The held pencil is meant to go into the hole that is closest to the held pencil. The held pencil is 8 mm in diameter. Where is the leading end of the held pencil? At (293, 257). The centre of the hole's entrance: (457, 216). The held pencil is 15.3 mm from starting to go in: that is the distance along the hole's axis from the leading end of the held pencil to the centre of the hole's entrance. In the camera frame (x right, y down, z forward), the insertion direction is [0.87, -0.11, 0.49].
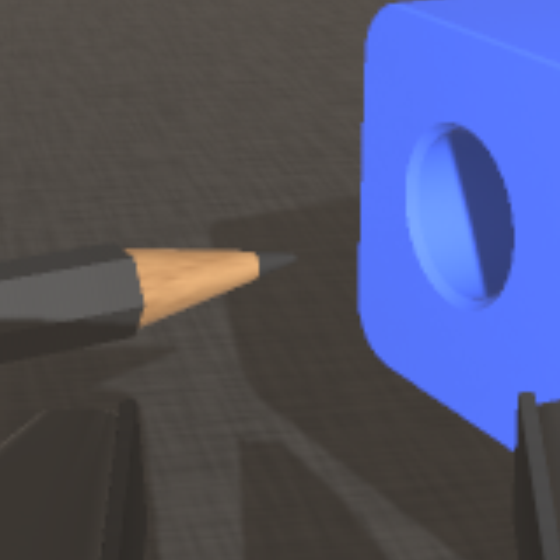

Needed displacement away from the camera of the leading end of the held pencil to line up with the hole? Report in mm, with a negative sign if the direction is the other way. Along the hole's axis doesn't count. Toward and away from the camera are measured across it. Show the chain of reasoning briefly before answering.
Leading end at (293, 257), hole at (457, 216)
Gap along the axis ≈ 15.3 mm
Pushed straight in, it lands at (440, 230)
Its miss has a component of 19.1 px farther from the camera
Scale that way ≈ 6.05 px/mm
Offset = 19.1 / 6.05 = 3.2 mm
Answer: -3.2
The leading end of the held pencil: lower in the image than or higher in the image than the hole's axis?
Lower
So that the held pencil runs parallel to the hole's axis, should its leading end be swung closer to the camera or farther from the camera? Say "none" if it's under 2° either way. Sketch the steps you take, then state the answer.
If it were straight, the held pencil would be seen about 62° from end-on
It's seen about 62° from end-on
Its back end leans 62 - 62 = 0°
Answer: none
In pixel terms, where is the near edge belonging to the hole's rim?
(505, 207)
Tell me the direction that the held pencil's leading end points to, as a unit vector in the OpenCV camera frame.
[0.87, -0.11, 0.49]
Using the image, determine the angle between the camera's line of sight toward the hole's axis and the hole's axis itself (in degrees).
57°
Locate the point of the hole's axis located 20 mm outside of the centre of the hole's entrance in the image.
(260, 252)
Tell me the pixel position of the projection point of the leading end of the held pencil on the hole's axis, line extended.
(308, 243)
